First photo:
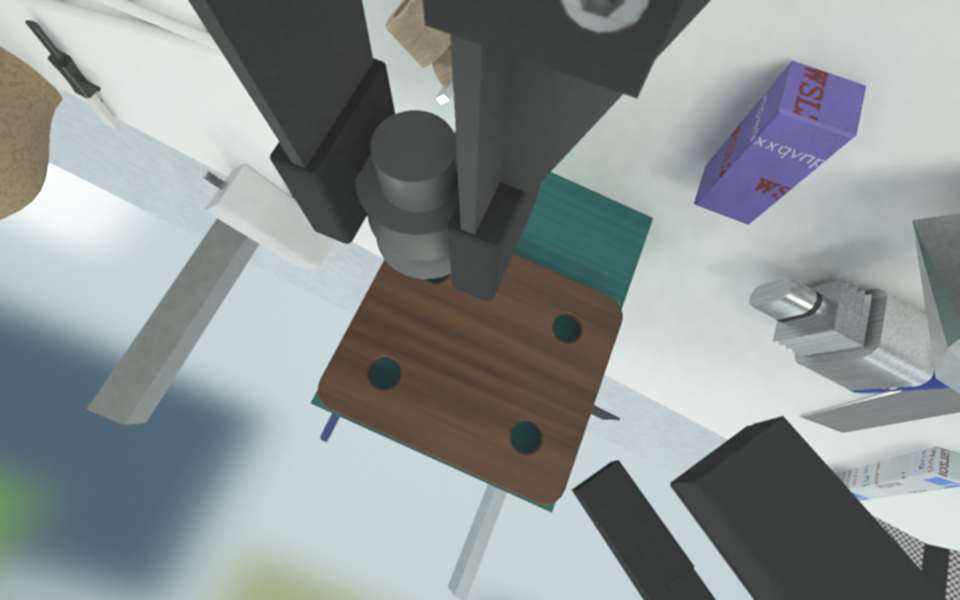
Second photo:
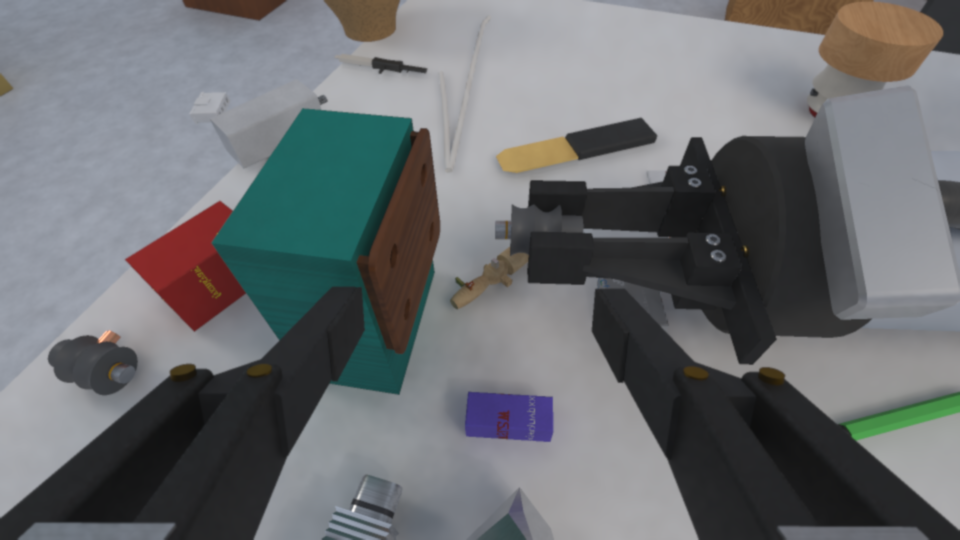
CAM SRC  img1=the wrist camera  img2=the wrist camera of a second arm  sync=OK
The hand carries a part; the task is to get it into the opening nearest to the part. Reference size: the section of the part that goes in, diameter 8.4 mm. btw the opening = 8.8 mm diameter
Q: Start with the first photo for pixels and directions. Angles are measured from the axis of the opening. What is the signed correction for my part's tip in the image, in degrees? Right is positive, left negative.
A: -6°

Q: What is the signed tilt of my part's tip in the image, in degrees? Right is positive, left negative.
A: 6°

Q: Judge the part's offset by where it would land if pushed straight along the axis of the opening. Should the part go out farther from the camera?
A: Yes

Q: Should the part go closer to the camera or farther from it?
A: Farther

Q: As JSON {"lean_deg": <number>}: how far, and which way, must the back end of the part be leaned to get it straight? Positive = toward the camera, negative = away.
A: {"lean_deg": 2}

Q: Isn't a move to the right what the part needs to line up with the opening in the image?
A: Yes
